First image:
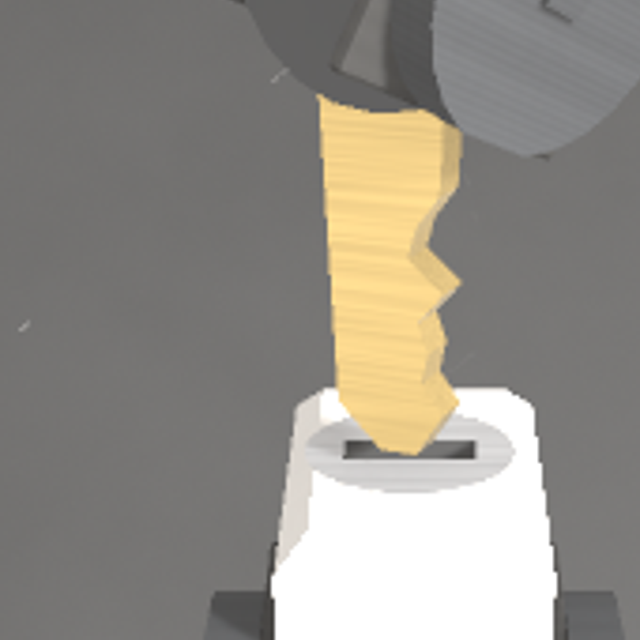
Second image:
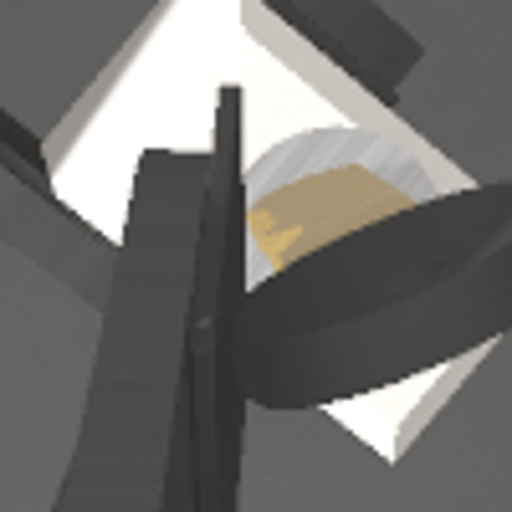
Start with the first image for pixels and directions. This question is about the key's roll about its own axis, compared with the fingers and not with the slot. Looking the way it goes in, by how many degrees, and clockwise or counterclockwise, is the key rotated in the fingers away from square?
It's rotated 24° counterclockwise away from square.

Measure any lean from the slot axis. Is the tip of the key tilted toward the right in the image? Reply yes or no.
yes

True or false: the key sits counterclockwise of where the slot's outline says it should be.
False.

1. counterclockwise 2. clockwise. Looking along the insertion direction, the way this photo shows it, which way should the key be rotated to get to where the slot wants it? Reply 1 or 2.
1

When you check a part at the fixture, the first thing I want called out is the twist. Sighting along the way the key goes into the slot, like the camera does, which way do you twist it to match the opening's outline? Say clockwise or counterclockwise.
counterclockwise

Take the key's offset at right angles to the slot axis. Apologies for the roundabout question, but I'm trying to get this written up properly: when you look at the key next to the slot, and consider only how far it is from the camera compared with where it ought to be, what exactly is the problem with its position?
It's too close to the camera
